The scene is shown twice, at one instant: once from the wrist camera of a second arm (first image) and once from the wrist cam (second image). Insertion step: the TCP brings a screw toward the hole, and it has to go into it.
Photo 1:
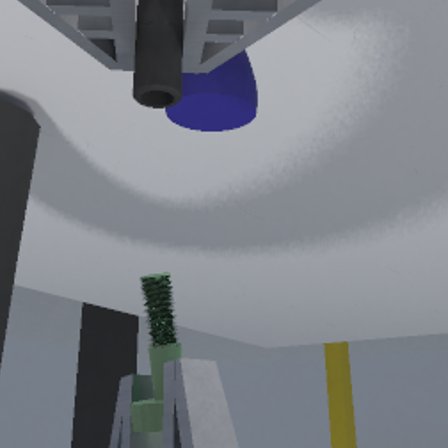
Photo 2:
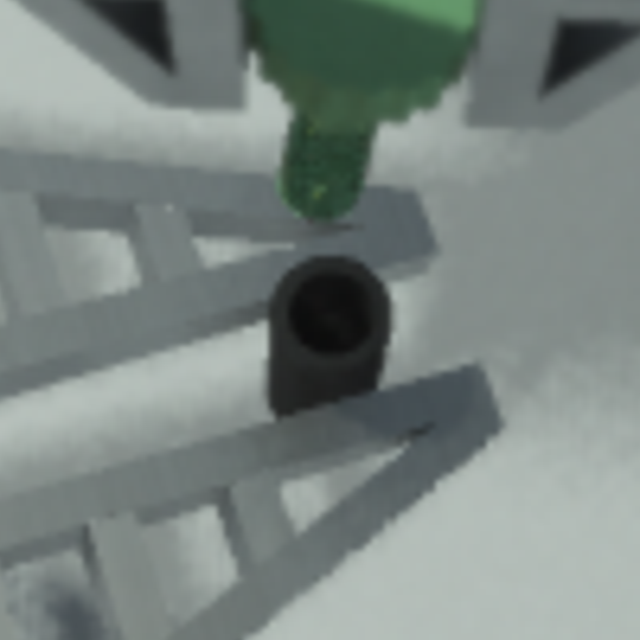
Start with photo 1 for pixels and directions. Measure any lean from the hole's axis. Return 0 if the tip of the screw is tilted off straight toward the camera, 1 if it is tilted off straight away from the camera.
0
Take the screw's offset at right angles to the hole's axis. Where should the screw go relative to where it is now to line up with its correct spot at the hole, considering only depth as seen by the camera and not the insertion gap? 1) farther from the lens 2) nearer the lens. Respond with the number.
1
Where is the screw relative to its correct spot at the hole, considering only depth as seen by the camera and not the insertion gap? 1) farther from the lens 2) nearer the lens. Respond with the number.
2
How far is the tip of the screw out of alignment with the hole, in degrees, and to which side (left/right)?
10.0 degrees, left
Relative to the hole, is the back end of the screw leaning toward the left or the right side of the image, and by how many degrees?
Toward the right side, 10.0 degrees
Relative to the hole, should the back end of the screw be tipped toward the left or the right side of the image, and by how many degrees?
Toward the left side, 10.0 degrees
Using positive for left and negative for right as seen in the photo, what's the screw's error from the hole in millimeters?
-1 mm
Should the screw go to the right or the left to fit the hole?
It should go to the left.
